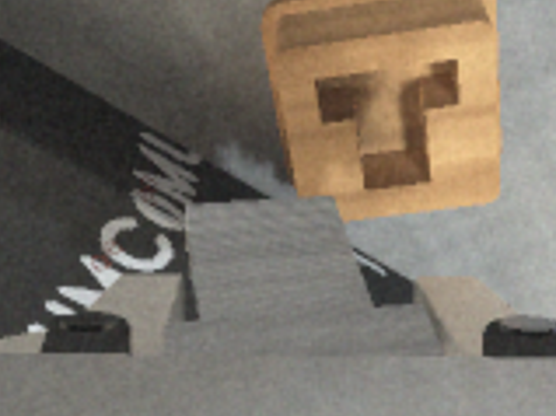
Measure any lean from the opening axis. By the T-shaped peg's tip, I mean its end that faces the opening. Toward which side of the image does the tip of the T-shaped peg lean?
Left

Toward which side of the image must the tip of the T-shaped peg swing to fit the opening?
Right

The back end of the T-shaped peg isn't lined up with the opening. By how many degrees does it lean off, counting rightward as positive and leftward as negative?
+8°

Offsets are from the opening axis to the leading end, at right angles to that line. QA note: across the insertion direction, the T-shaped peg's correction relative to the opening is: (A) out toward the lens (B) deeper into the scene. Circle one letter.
B

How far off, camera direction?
2 mm too close to the camera.

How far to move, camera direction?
2 mm away from the camera.

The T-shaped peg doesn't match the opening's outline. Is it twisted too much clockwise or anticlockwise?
clockwise

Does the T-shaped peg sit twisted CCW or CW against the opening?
It sits twisted 10° CW.

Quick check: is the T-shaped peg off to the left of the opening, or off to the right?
It's off to the left.

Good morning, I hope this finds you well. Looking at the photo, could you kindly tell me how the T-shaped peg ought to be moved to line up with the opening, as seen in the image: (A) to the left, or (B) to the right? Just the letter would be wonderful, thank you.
B

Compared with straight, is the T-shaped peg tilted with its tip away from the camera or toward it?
It's tilted with its tip away from the camera.

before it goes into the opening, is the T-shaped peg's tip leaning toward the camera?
no
